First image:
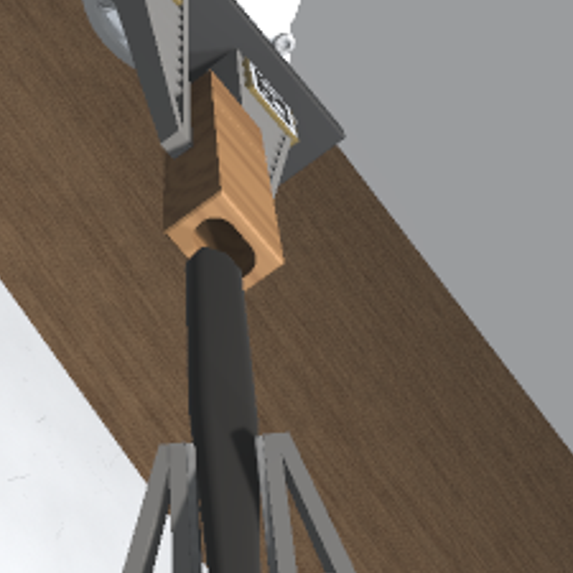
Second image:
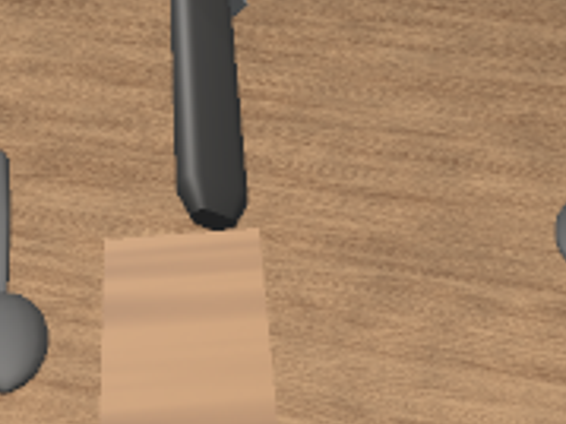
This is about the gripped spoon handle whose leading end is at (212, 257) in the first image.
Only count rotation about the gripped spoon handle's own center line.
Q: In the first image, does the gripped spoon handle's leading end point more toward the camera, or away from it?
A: Away
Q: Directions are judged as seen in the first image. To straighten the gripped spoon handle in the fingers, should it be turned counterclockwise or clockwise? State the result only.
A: Counterclockwise
